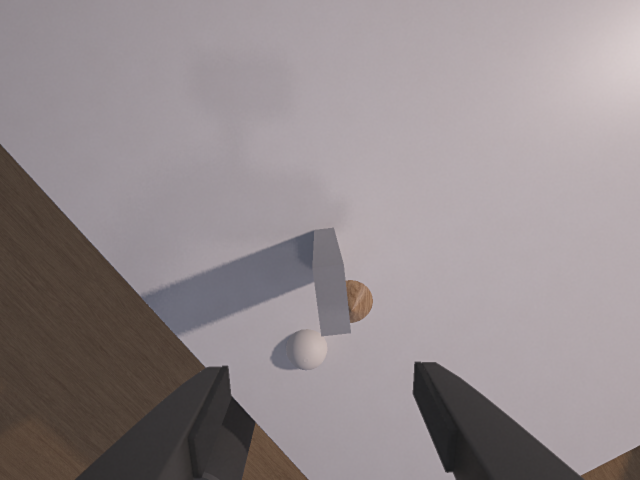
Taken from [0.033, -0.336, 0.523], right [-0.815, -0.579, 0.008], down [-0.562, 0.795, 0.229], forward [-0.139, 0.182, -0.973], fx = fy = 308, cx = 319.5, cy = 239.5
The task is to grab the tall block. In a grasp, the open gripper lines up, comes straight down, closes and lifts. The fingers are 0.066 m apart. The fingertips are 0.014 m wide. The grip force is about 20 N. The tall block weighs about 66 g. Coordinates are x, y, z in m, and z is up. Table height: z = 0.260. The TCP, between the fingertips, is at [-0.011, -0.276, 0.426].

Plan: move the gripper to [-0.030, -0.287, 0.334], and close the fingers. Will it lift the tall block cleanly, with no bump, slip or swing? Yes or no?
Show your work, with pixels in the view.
Open fingertips: [302, 289] and [403, 286]
Their height above the table: 0.074 m
Way in: clear.
The fingers overlap it by 0.031 m from their tips.
Width at the pads: 0.022 m
Once gripped, the pads press on it head-on.
Weight: about 66 g
Center of mass: [328, 270], 0.005 m horizontally from the middle of where it's gripped
The pads can hold that.
Answer: Yes

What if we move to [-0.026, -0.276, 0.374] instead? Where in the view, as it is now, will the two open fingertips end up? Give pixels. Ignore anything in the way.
[280, 330] and [404, 327]

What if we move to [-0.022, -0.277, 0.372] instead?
[276, 323] and [399, 321]

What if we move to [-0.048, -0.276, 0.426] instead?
[313, 429] and [488, 426]

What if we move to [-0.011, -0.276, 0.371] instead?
[258, 312] and [382, 309]
